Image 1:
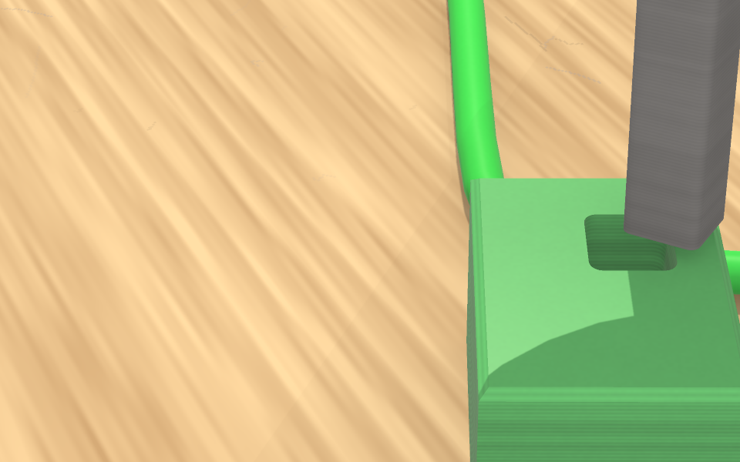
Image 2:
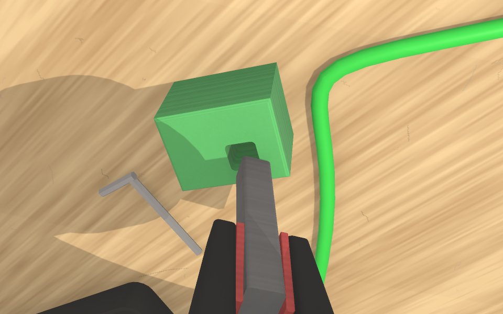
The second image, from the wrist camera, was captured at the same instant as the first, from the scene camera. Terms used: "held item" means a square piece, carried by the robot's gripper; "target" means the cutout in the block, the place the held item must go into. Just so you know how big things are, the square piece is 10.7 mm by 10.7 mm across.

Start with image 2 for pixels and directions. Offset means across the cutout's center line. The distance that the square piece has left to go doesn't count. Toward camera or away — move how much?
4 mm toward the camera.
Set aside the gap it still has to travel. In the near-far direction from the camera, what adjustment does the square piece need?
Move it nearer the camera.
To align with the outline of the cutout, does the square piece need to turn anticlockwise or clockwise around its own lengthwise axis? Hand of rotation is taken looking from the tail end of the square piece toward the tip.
Anticlockwise
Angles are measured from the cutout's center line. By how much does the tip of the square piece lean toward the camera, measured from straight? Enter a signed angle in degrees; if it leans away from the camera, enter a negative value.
-4°
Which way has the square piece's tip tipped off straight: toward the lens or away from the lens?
Away from the lens, by 4°.
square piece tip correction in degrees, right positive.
7
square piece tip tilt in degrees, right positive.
-7
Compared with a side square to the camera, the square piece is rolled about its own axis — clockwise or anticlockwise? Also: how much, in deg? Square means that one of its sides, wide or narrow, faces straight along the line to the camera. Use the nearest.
19 degrees clockwise
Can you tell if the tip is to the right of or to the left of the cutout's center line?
Right
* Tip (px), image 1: (673, 223)
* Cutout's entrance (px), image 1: (629, 241)
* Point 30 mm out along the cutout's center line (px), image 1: (649, 52)
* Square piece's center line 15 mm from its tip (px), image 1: (681, 123)
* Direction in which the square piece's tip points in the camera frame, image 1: [0.03, 0.85, 0.52]
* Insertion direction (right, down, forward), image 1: [0.02, 0.77, 0.64]
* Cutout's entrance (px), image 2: (242, 156)
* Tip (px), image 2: (253, 170)
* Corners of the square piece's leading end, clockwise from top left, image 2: (243, 155), (271, 161), (262, 185), (235, 179)
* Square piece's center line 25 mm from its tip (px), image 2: (255, 211)
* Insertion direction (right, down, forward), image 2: [0.11, -0.55, 0.83]
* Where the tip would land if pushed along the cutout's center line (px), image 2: (253, 168)
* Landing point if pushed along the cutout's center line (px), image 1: (672, 229)
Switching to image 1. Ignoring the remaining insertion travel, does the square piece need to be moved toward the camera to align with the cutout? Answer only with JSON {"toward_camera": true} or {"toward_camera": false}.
{"toward_camera": true}
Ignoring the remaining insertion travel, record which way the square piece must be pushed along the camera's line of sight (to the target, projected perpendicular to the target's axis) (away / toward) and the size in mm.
Toward, 3 mm
